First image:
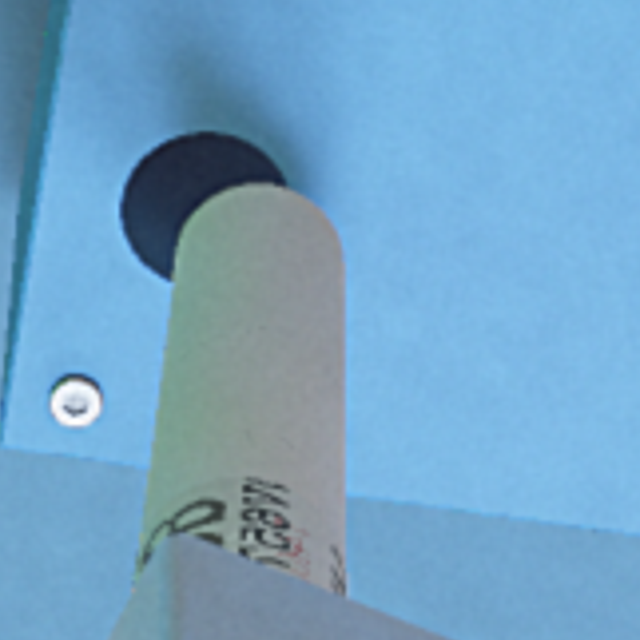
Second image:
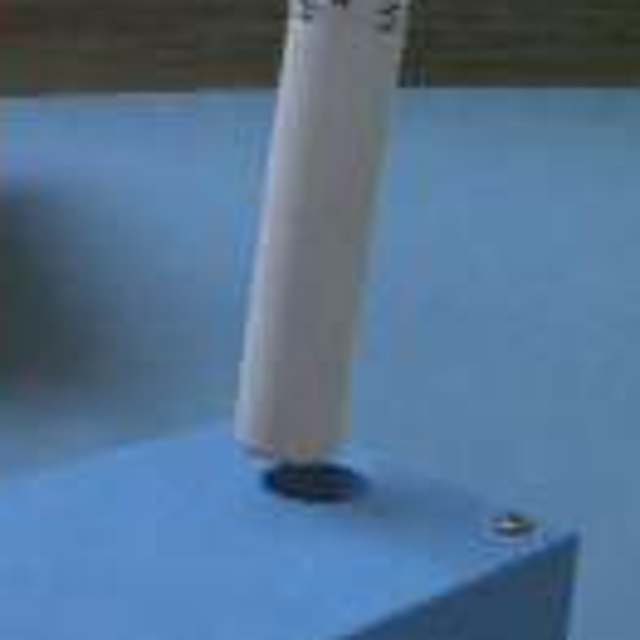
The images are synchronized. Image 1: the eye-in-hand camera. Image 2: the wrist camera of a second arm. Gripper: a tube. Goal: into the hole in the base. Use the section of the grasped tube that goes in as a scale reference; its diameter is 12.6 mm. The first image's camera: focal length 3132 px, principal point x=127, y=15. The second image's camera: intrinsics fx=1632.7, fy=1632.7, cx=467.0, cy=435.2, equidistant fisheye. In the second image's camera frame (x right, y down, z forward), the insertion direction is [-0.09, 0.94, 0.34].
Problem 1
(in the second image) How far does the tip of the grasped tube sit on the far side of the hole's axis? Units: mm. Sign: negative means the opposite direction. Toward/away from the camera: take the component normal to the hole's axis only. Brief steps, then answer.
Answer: The second image: tip at x=287, y=447, hole at x=315, y=481
The first image: tip at x=260, y=258, hole at x=205, y=211
Let g be the gap along the axis, d the offset away from the second image's camera, and s the offset to the right in the second image
s ≈ -3.6 mm
In the second image it looks 3.7 mm out along the axis: 0.93 g + 0.37 d = 3.7
In the first image it looks 3.9 mm across the axis (right is positive): -0.86 d - 0.51 s = 3.9
Solving: g = 4.9 mm, d = -2.4 mm
Answer: -2.4

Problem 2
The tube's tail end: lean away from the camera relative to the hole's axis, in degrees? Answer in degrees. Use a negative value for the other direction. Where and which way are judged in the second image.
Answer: 2

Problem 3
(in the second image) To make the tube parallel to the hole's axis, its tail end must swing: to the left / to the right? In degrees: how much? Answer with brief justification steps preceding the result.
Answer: Tip at x=287, y=447
30 mm back along its center line: x=322, y=194
If it were straight, that would be at x=303, y=194
The difference has a component of 18.8 px to the right
At about 9.01 px/mm, that's 18.8 / 9.01 = 2.1 mm
Its tail end leans asin(2.1 / 30) = 4° that way, so its tip points to the left
Answer: left, 4°
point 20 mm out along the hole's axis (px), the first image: x=211, y=327
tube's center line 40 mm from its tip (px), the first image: x=245, y=502
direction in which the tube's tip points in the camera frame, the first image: [0.06, -0.31, 0.95]
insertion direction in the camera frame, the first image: [0.00, -0.35, 0.94]
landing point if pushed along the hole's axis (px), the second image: x=285, y=487
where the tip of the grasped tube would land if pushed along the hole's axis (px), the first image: x=258, y=230

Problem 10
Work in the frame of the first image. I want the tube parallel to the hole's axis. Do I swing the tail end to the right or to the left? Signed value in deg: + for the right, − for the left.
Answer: 3
